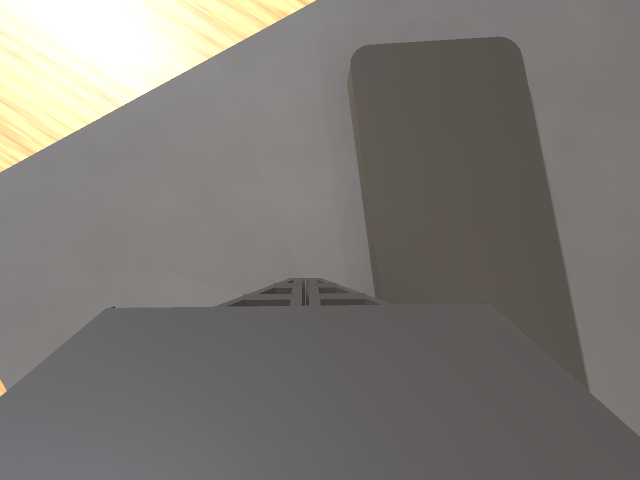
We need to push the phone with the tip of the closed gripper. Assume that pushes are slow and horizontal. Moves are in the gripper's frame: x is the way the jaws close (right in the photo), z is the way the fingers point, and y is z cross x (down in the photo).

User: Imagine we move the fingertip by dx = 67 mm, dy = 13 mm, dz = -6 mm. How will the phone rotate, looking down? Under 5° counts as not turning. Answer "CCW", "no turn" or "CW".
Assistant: CCW

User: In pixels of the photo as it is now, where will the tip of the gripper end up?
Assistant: [469, 332]

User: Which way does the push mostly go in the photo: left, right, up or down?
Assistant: right
